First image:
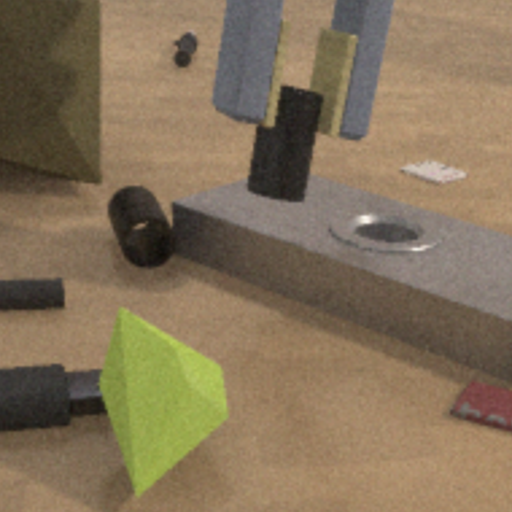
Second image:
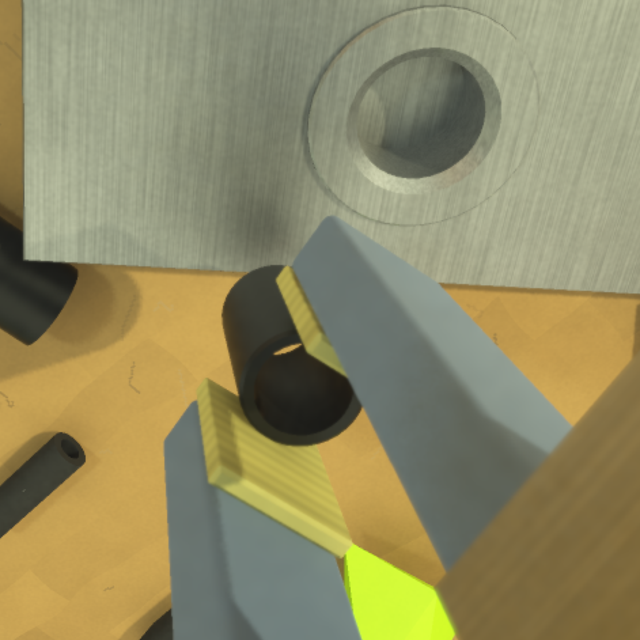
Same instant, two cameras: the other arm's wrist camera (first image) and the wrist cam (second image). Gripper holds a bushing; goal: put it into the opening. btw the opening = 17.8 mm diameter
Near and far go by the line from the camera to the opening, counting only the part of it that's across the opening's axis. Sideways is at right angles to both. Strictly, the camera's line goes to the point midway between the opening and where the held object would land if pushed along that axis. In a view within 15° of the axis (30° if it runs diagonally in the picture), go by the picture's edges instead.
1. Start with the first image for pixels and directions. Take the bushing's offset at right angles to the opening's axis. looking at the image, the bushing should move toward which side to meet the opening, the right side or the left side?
the right side
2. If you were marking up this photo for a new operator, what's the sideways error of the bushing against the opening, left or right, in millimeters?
Left, 30.1 mm
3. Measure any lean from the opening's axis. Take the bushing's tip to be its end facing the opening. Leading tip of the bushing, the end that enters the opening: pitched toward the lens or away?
Toward the lens
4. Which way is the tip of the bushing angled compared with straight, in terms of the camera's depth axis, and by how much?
Toward the camera, 9°
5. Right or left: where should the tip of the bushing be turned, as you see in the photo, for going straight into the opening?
right
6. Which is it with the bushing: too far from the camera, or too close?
Too close to the camera, 10.5 mm.
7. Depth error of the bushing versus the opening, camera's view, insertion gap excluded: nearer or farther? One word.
nearer
